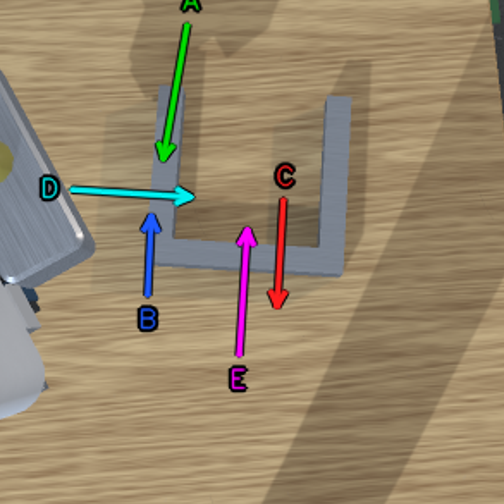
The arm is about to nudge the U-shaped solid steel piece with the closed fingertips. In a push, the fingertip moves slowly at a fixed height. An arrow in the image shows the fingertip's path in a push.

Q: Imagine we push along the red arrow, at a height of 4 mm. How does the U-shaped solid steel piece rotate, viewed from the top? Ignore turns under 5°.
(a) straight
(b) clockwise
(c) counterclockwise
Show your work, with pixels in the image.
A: The push goes from [283, 199] to [277, 305].
In the image, it goes mostly down.
The center of mass is at [248, 203].
The push's line passes right of the center of mass.
Pushing down, right of the center of mass, turns it clockwise.
Answer: b
